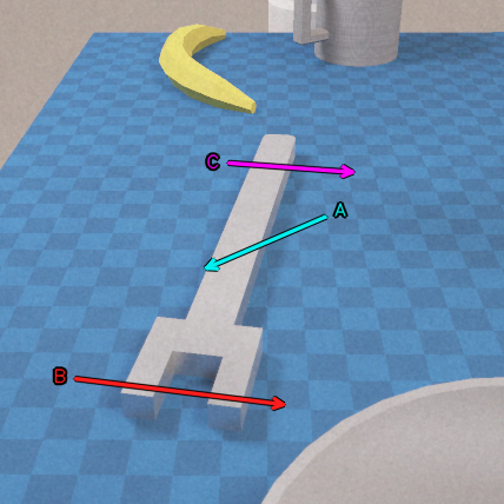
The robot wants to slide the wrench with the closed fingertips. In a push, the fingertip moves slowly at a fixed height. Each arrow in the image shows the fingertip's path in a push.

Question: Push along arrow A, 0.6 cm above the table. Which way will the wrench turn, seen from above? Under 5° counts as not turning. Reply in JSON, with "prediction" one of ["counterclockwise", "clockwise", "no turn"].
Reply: {"prediction": "no turn"}
